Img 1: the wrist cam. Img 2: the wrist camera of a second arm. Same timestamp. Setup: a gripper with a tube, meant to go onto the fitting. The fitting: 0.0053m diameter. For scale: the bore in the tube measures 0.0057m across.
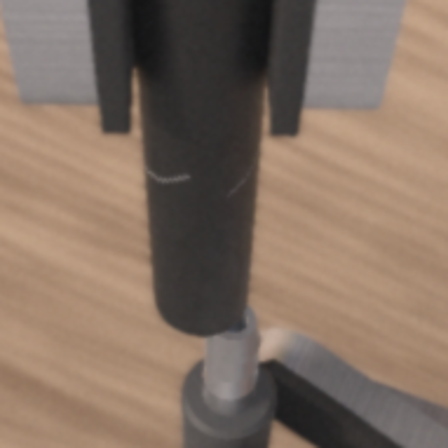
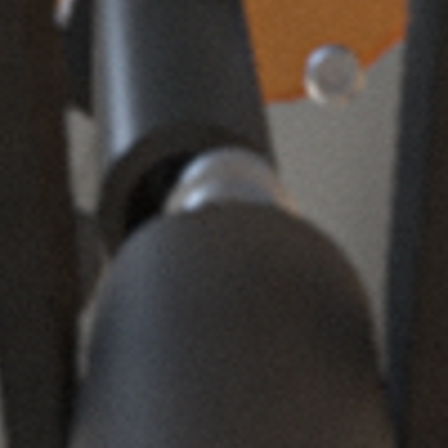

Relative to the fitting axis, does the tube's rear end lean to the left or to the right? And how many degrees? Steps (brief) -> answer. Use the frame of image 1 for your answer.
Leading end at (201, 294)
30 mm back along its center line: (201, 94)
If it were straight, that would be at (203, 76)
The difference has a component of 1.0 px to the left
At about 15.65 px/mm, that's 1.0 / 15.65 = 0.1 mm
Its rear end leans asin(0.1 / 30) = 0° that way
=> 0°
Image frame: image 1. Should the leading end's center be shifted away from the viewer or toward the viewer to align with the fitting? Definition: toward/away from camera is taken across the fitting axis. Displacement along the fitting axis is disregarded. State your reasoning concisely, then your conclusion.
Image 1: leading end at (201, 294), fitting at (233, 319)
Image 2: leading end at (190, 222), fitting at (232, 204)
Let g be the gap along the axis, d the offset away from image 1's camera, and s the offset to the right in image 1
s ≈ -2.9 mm
In image 1 it looks 1.9 mm out along the axis: 0.45 g + 0.89 d + 0.02 s = 1.9
In image 2 it looks -1.8 mm across the axis (right is positive): 0.93 d + 0.37 s = -1.8
Solving: g = 5.9 mm, d = -0.8 mm
=> away
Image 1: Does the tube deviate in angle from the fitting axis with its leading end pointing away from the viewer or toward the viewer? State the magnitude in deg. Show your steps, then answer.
If it were straight, the tube would be seen about 28° from end-on
It's seen about 25° from end-on
Its rear end leans 28 - 25 = 3° toward the viewer, so its leading end points away from the viewer
=> away, 3°
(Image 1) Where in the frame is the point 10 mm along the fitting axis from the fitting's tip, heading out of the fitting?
(237, 265)
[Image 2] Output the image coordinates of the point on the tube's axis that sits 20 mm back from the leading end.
(178, 96)
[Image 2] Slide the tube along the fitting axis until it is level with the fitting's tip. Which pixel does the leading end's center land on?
(188, 265)
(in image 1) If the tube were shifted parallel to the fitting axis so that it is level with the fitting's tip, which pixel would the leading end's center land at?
(200, 326)
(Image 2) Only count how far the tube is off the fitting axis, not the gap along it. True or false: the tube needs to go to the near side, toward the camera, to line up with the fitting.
True
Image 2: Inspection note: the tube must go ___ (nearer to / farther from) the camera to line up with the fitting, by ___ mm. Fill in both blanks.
Nearer to, 2.5 mm
